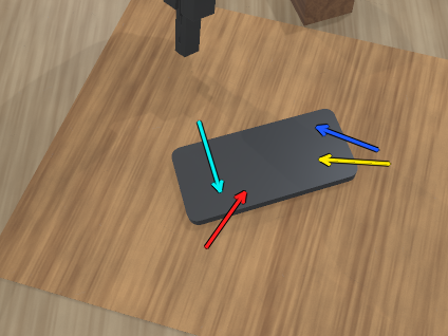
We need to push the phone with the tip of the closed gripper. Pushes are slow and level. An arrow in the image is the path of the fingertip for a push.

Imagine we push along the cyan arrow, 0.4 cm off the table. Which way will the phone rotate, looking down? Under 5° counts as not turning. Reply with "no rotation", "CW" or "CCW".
CCW
